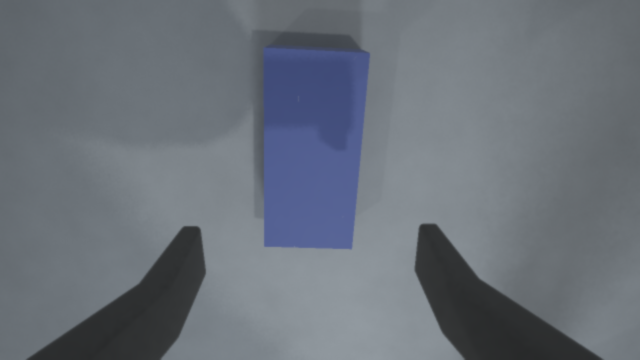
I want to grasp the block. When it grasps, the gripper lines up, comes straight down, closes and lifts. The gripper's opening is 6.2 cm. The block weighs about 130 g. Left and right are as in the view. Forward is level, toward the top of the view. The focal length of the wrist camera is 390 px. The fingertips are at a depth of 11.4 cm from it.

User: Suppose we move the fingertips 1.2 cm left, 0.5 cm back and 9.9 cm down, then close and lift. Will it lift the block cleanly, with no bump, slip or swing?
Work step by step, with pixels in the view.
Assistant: Open fingertips: [228, 159] and [344, 159]
Their height above the table: 1.5 cm
Way in: a finger hits the block at [347, 155].
Answer: No.

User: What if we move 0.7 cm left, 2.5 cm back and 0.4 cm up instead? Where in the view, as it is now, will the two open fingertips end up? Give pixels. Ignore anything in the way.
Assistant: [184, 329] and [387, 325]

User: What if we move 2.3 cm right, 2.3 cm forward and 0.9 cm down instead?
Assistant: [281, 164] and [493, 163]

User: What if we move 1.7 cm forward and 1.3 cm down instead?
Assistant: [206, 180] and [409, 178]

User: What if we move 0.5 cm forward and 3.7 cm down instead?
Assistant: [227, 187] and [392, 185]

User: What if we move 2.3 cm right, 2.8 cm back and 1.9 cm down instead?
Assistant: [290, 289] and [459, 287]
